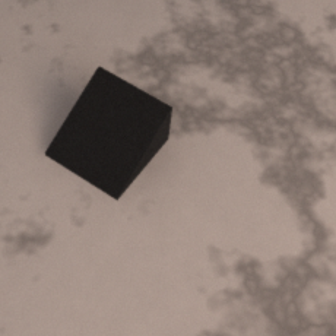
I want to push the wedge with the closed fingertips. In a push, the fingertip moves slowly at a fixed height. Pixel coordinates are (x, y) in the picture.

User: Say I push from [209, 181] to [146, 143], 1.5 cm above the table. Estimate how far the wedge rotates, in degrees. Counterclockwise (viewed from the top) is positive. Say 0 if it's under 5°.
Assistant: 0
